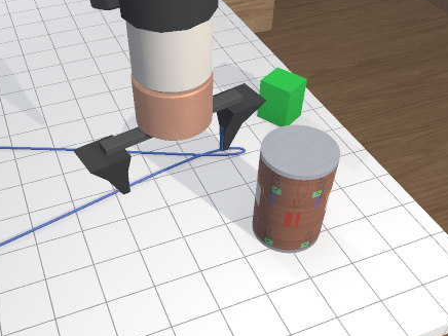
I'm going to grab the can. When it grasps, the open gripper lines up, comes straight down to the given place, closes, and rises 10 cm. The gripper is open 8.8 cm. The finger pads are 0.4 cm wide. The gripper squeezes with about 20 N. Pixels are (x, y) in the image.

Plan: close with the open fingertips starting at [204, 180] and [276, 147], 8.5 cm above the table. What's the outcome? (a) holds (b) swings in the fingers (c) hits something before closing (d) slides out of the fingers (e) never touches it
c
